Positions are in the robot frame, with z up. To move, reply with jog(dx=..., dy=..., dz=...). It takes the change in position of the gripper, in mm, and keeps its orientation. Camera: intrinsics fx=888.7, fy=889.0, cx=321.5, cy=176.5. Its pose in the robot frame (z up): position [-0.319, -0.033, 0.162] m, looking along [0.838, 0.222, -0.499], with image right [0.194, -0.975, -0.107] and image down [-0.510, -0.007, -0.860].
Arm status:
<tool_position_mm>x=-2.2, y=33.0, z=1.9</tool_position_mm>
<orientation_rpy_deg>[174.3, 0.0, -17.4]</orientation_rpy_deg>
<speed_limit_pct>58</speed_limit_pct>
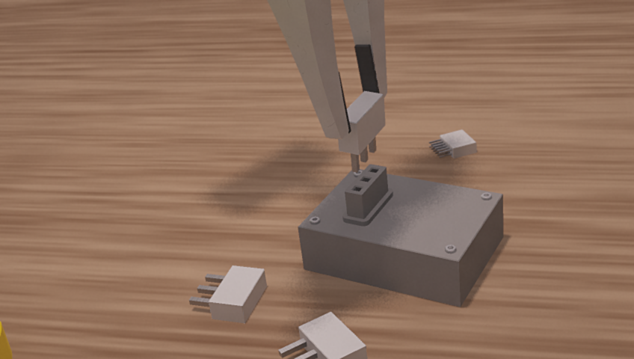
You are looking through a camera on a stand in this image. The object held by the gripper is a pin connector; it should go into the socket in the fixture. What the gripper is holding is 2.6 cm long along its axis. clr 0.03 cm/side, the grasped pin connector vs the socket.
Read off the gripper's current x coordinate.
-2.2 mm
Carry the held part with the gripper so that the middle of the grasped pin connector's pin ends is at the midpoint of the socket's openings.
jog(dx=0.2, dy=0.2, dz=-9.0)
